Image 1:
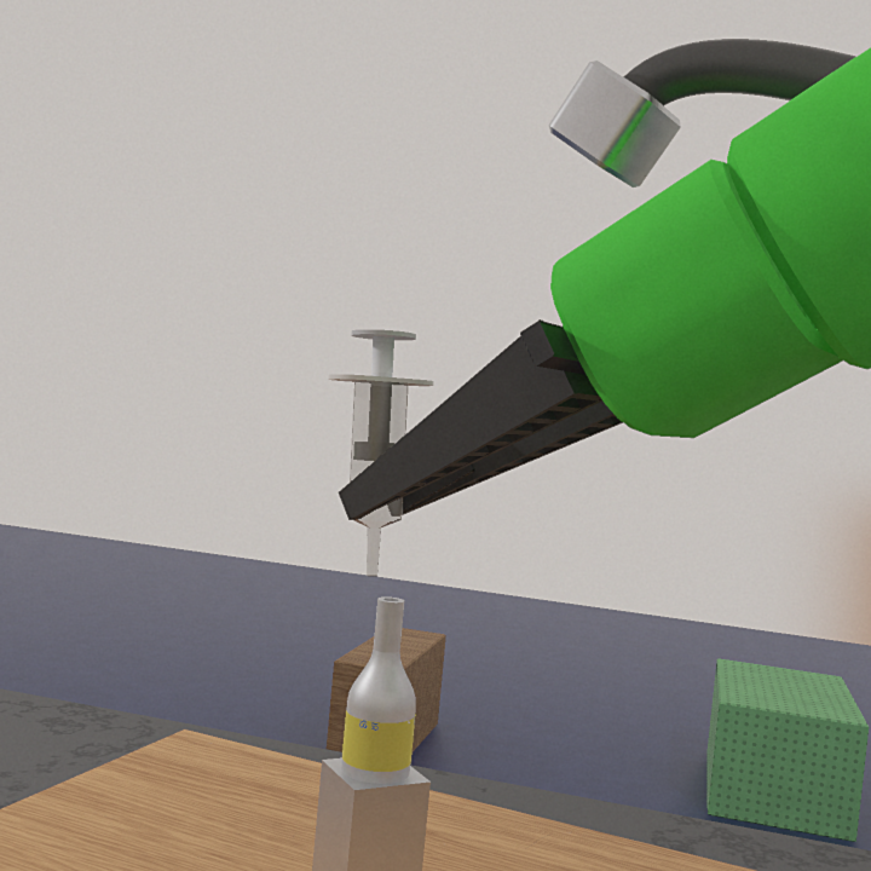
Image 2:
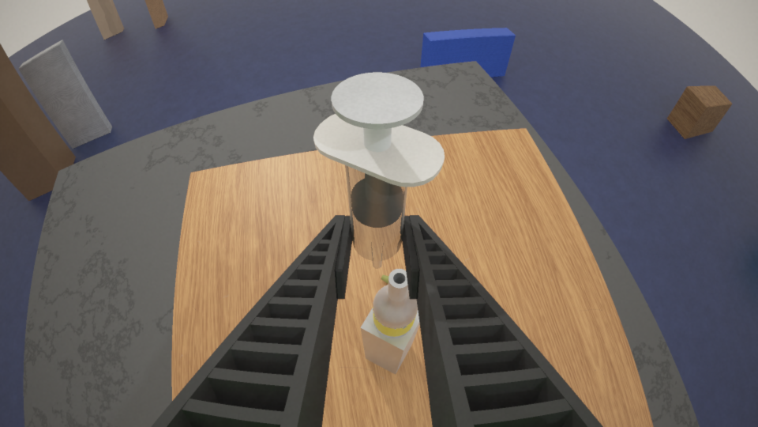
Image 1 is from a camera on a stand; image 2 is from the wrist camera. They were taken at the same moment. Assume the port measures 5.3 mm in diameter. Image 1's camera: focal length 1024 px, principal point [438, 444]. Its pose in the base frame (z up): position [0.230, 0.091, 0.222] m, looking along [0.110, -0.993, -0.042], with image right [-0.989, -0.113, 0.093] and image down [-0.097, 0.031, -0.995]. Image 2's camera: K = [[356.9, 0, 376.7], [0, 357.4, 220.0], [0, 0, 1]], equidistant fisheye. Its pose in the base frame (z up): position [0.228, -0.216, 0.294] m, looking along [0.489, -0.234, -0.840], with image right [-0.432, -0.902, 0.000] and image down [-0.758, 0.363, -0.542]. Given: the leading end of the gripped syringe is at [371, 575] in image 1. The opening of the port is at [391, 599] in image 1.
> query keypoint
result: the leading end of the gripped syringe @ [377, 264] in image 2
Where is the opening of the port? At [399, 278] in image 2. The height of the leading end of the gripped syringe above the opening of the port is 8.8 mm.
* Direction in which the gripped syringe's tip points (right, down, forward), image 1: [-0.05, 1.00, 0.01]
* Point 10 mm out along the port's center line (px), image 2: [400, 268]
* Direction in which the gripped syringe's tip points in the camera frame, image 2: [0.00, 0.58, 0.81]
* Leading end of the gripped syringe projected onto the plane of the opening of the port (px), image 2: [377, 273]
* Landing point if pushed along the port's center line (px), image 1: [369, 601]

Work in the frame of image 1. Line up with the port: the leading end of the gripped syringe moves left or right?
Right

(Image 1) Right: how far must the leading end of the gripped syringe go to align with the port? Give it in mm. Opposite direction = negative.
7.2

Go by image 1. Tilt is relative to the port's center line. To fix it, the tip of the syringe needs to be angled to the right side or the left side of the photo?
It needs to be angled to the left side.

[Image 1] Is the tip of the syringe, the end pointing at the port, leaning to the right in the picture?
Yes

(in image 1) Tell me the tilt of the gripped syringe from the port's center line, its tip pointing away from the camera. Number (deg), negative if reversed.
-2

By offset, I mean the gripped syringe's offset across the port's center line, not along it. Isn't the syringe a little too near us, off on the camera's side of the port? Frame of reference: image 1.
Yes

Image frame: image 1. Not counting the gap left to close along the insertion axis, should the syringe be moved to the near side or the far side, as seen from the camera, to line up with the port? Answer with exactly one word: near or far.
far

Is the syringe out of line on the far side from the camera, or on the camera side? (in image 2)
On the far side from the camera, 1.5 mm.
